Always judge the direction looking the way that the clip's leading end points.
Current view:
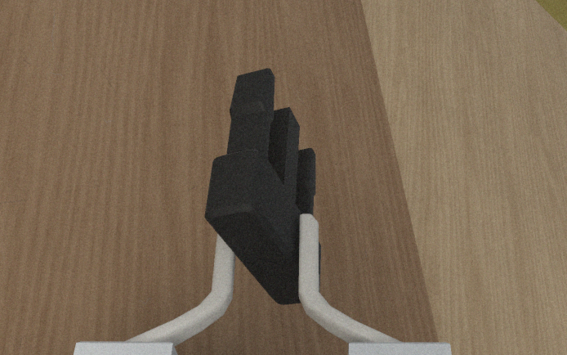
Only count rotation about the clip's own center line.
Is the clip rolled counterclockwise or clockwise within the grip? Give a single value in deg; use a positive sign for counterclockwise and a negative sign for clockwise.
+18
